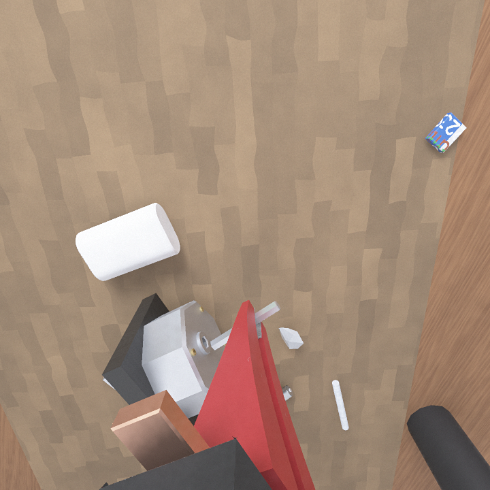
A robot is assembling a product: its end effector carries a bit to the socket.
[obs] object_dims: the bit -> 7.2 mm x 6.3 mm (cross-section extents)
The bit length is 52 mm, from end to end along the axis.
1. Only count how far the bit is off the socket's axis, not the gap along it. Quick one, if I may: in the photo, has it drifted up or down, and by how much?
Down, 4 mm
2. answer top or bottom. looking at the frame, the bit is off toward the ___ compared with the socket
bottom
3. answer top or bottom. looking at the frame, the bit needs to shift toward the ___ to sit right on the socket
top
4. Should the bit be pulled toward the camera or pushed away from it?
pushed
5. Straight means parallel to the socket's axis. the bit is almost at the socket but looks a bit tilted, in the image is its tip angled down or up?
its tip is angled down.
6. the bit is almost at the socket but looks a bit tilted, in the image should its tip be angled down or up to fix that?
its tip should be angled up.
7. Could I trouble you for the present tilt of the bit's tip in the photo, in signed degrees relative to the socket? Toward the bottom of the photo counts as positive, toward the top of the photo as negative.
+7°
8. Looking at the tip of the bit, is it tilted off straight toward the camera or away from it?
Away
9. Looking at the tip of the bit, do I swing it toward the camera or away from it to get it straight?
Toward
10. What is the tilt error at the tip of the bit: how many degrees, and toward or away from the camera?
5° away from the camera
